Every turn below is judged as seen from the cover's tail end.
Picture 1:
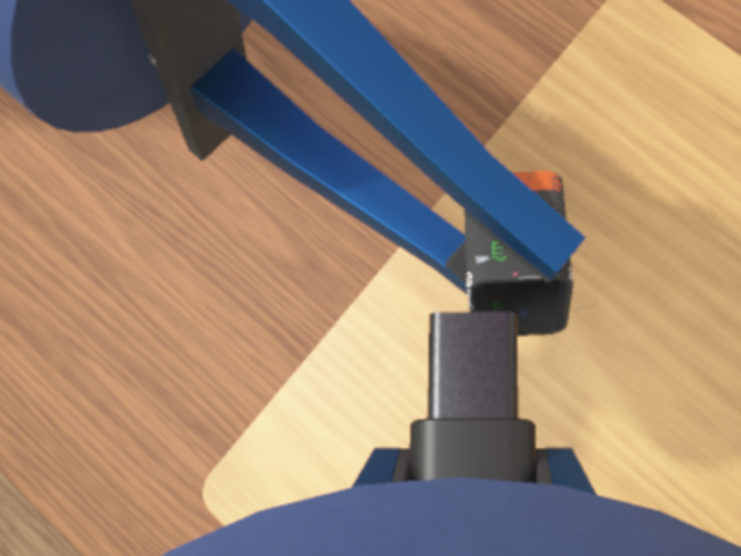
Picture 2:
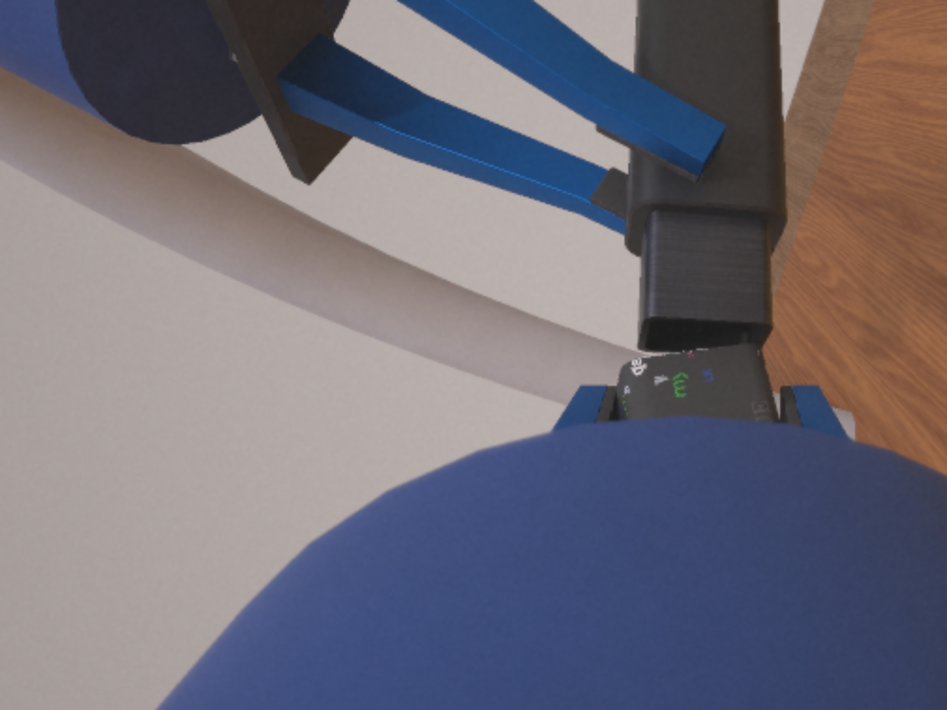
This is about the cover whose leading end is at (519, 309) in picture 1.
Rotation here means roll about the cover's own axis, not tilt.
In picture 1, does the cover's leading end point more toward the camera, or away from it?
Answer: toward

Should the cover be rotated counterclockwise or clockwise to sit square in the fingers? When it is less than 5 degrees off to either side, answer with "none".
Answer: counterclockwise

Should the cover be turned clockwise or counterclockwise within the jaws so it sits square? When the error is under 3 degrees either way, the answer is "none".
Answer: counterclockwise
